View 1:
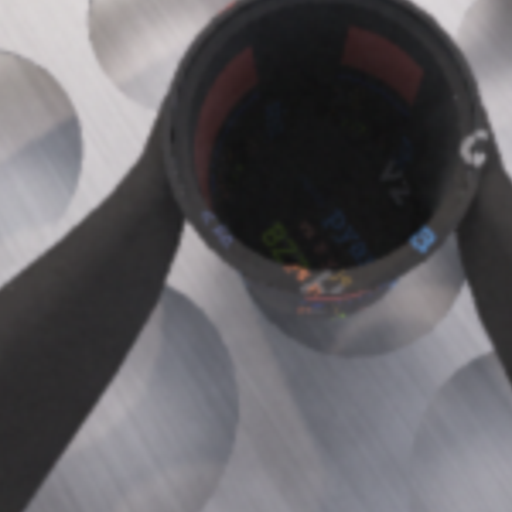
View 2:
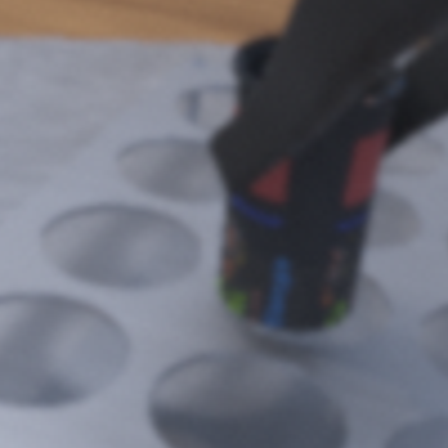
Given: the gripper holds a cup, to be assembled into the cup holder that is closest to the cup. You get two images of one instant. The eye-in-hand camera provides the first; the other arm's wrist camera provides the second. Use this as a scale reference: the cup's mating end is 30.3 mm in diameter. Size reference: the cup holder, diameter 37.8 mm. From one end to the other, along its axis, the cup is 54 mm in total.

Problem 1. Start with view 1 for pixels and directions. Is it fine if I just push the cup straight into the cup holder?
No. Move the cup 5.2 mm right. Then guide it straight in.
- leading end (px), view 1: (320, 215)
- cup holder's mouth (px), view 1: (353, 226)
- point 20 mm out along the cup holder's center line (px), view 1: (363, 198)
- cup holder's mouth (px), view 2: (306, 295)
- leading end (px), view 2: (285, 290)
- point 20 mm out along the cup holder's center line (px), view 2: (319, 215)
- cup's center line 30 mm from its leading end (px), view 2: (303, 168)
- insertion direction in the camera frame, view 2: [-0.12, 0.94, 0.31]
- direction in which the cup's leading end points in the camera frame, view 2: [-0.10, 0.93, 0.34]
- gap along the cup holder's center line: 2.0 mm
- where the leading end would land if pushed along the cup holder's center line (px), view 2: (284, 298)
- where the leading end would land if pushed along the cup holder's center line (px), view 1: (320, 217)
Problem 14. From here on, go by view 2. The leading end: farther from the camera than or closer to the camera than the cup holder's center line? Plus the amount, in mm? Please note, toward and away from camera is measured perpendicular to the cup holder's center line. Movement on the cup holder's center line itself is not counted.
closer, 2.7 mm
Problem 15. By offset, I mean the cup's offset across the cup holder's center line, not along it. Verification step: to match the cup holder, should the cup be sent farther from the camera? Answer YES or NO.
YES
